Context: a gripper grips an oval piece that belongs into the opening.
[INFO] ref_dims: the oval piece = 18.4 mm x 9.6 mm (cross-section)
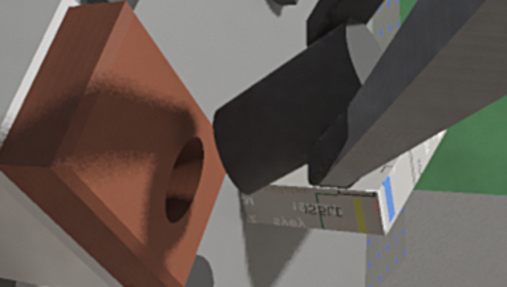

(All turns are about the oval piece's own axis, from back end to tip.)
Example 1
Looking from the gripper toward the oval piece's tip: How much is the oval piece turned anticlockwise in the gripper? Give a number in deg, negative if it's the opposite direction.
14

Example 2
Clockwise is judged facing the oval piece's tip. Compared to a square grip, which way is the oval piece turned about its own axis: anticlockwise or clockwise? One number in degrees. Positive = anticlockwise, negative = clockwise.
-14

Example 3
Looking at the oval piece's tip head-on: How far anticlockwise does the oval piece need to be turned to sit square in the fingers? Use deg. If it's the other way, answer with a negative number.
14

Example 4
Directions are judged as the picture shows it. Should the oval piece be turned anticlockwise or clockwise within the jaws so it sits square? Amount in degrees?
Clockwise, 14°
